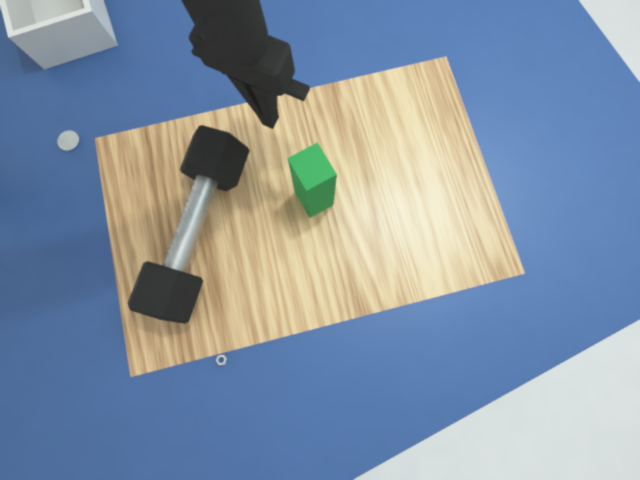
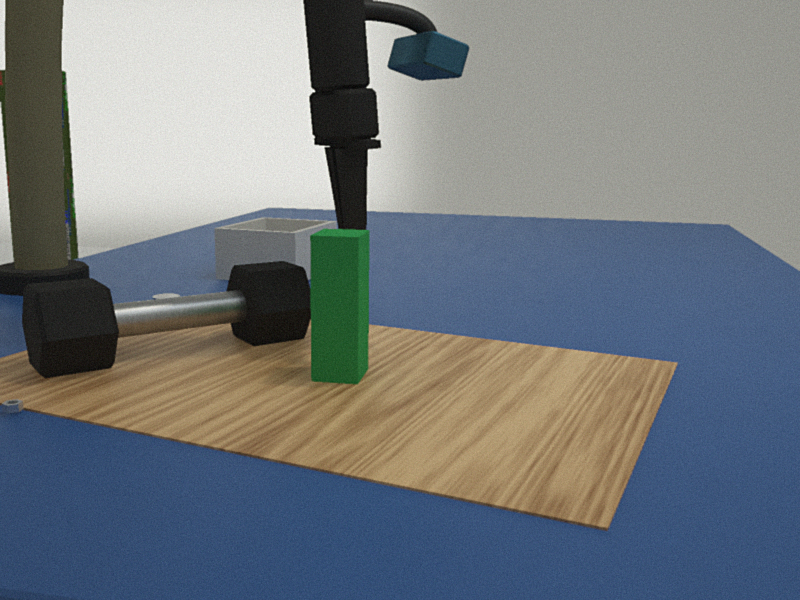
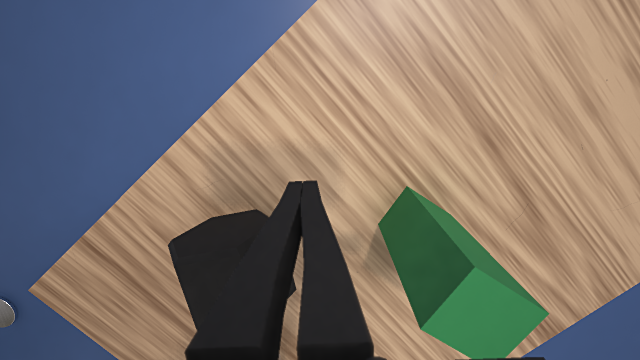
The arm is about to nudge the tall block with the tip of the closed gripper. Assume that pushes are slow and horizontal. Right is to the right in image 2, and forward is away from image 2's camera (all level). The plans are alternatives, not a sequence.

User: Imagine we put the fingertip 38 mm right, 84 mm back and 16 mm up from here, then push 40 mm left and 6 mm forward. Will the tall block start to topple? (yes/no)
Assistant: yes

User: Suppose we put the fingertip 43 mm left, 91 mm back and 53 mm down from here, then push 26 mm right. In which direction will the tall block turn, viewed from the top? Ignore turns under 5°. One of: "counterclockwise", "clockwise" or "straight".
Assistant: counterclockwise
